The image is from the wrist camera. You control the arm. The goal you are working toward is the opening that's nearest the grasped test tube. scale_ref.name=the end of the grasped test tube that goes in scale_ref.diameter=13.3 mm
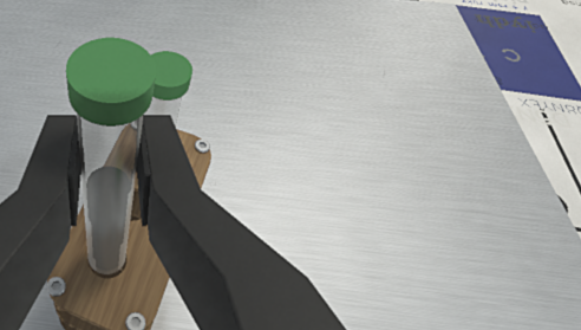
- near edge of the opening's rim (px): [107, 278]

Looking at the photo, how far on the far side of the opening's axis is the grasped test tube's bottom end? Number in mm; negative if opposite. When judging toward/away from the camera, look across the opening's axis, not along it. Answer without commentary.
-0.2
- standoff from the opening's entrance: 2.8 mm

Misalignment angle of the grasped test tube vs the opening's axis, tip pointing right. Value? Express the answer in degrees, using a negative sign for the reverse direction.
0
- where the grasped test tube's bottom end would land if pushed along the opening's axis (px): [106, 259]
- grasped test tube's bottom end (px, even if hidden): [106, 256]
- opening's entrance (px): [107, 258]
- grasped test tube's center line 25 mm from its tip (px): [107, 227]
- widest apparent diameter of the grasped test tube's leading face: 34 px
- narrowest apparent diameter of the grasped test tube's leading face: 32 px
